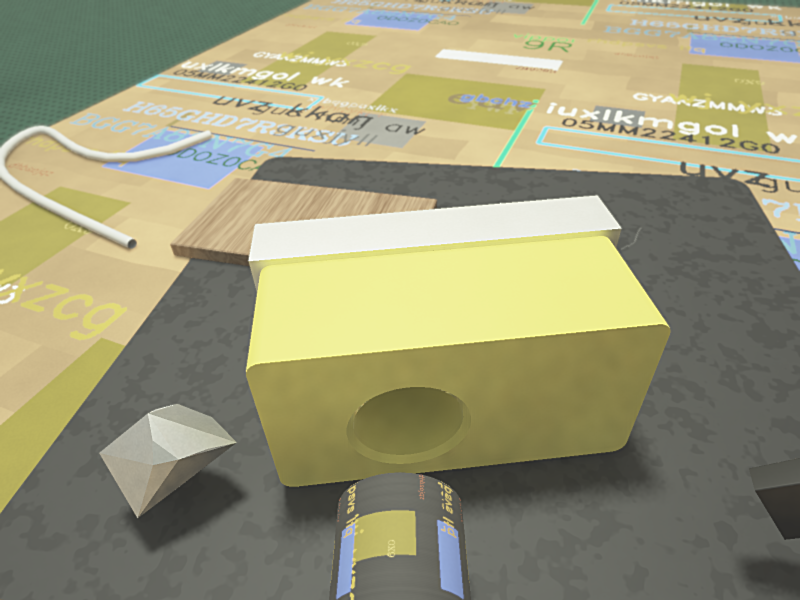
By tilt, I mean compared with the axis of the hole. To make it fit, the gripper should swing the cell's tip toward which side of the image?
Left

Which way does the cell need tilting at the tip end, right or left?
Left

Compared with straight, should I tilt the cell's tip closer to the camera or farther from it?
Closer to the camera.

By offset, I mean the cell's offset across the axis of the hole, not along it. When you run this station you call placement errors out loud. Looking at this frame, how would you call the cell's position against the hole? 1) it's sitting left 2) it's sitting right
1
